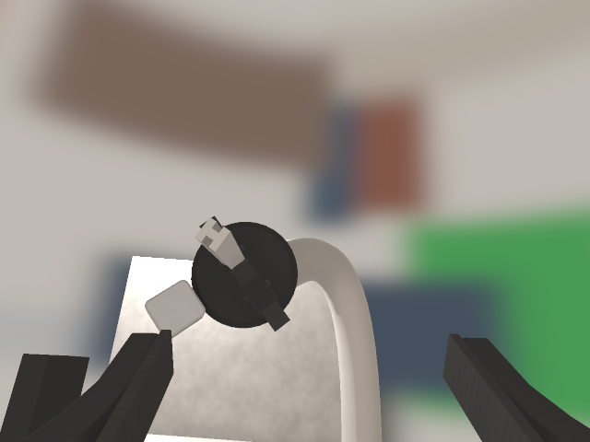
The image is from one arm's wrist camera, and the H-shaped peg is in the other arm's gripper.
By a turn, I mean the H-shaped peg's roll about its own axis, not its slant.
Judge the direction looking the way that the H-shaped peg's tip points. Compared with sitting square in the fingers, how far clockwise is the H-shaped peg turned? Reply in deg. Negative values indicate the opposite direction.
19.1
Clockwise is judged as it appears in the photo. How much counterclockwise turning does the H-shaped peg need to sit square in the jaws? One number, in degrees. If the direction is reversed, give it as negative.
-19.1
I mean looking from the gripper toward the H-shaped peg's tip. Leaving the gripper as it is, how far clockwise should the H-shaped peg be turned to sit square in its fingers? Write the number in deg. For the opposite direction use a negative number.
-19.1
